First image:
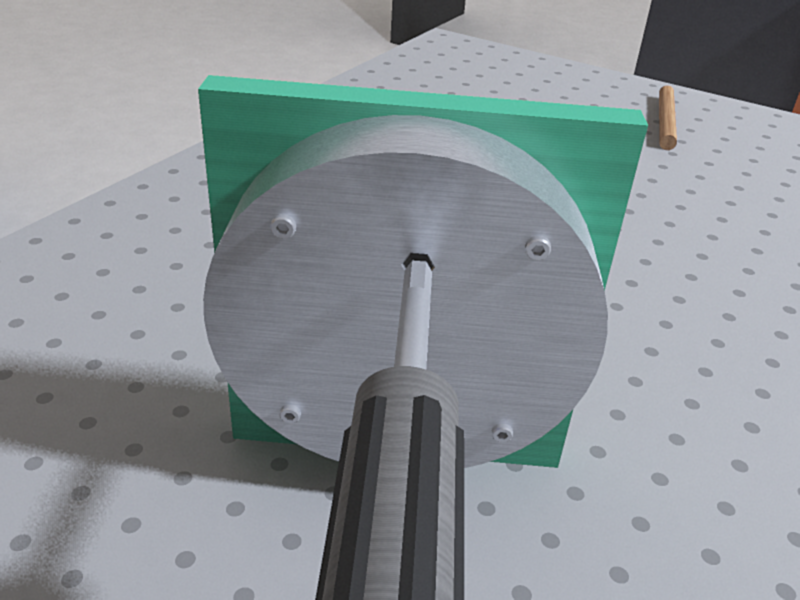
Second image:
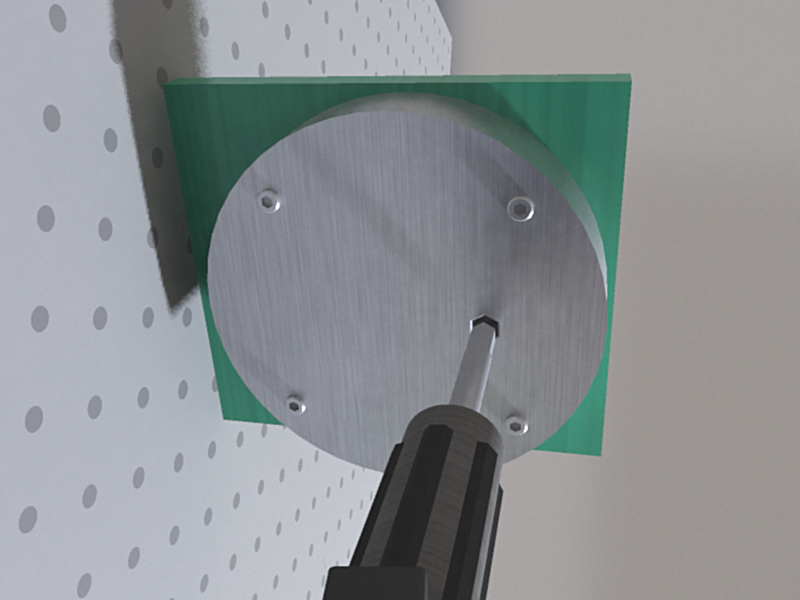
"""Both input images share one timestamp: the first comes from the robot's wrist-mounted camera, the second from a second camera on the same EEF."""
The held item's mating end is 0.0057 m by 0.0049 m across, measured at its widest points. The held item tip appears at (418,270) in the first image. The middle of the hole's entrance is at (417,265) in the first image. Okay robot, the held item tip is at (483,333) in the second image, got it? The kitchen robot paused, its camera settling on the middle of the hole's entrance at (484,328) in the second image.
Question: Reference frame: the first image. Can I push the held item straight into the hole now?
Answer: Yes. It's lined up and straight, so push it straight in.
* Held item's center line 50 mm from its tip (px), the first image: (403,449)
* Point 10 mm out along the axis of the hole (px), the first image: (415,293)
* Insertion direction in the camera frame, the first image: [0.07, -0.59, 0.81]
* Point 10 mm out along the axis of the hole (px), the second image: (478,351)
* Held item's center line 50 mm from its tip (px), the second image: (443,484)
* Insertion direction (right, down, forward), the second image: [0.22, -0.44, 0.87]
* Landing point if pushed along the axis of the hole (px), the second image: (484,329)
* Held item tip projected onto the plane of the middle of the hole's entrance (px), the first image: (418,265)
